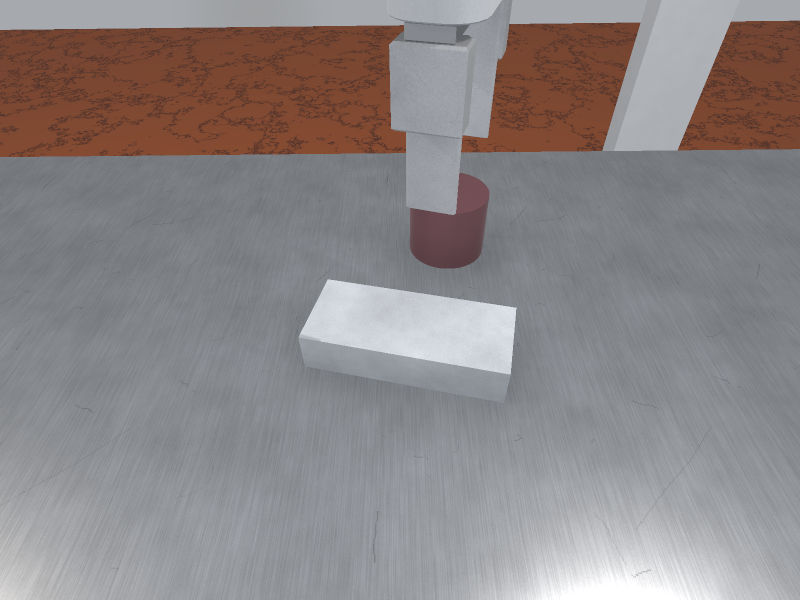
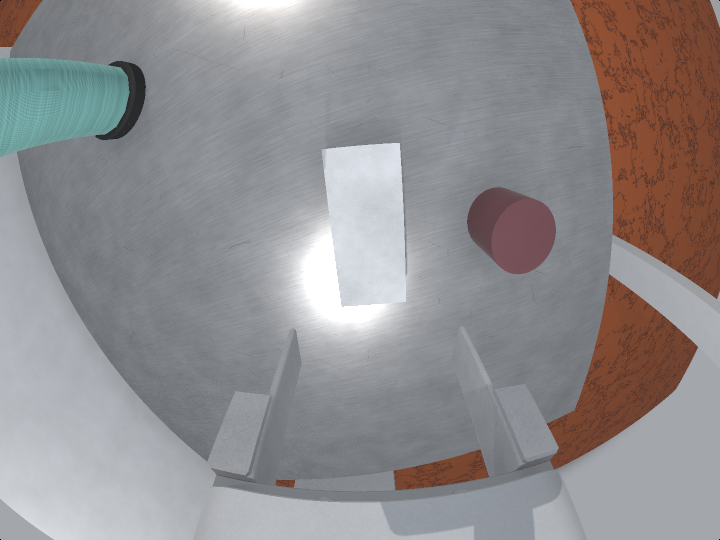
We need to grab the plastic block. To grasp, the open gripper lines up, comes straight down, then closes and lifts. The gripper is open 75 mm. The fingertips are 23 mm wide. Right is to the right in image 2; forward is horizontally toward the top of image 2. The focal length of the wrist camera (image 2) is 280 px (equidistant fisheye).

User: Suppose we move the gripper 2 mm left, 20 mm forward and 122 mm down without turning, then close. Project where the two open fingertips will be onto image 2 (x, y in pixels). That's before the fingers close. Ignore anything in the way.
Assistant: [323, 230] and [413, 230]

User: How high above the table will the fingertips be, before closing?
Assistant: 26 mm

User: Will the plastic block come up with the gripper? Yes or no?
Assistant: Yes
